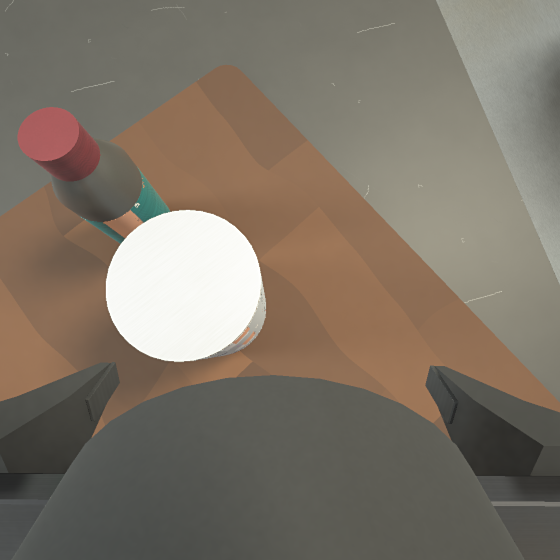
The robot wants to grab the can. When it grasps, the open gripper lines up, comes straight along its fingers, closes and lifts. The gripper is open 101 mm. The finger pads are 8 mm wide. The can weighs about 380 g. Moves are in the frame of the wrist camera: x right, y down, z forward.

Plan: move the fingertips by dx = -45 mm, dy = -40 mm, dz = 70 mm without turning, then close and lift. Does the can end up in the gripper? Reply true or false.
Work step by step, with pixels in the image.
Open fingertips: (98, 261) and (286, 264)
Their height above the table: 93 mm
Way in: clear.
The fingers overlap it by 24 mm from their tips.
Width at the pads: 73 mm
Once gripped, the pads press on it about 5° from head-on.
Weight: about 380 g
Center of mass: (206, 298)
The pads can hold that.
Answer: true

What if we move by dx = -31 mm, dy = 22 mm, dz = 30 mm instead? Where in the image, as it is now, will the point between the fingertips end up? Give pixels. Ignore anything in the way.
(201, 406)

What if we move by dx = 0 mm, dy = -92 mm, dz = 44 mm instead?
(275, 146)

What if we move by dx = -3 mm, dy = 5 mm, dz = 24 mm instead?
(267, 369)

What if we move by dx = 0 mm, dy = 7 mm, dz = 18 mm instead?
(274, 378)

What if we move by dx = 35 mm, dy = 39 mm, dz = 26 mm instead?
(361, 451)

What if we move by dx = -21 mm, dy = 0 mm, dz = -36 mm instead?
(174, 420)

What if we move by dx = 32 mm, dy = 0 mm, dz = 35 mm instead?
(349, 350)
